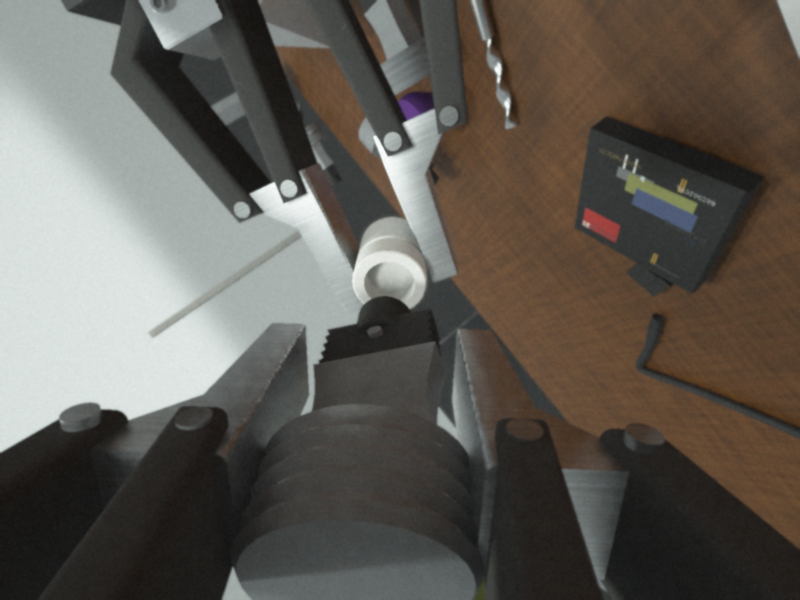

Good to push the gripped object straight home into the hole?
Yes. It's lined up and straight, so push it straight in.

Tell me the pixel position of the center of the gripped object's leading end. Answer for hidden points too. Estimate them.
(385, 317)

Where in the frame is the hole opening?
(389, 284)

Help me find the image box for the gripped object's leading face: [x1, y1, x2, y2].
[360, 296, 411, 337]

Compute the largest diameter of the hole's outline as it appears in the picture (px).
51 px

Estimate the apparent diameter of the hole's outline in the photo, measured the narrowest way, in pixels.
43 px

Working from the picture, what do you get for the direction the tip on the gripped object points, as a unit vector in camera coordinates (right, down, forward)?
[0.04, -0.56, 0.83]

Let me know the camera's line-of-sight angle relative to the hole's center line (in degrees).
32.2°

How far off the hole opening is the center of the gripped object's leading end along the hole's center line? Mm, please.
15.6 mm

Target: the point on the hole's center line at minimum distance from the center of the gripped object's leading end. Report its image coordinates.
(385, 317)

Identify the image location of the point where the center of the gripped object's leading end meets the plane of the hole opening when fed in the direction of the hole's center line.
(389, 284)

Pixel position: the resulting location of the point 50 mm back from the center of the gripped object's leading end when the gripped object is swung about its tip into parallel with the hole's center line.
(365, 503)

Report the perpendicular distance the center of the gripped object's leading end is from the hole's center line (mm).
0.0 mm
